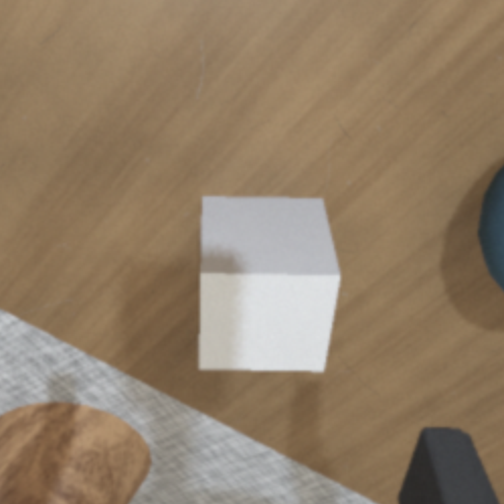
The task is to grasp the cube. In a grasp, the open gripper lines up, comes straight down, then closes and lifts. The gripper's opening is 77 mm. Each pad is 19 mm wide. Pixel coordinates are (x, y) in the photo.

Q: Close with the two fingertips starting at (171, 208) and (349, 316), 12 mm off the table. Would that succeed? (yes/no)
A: yes
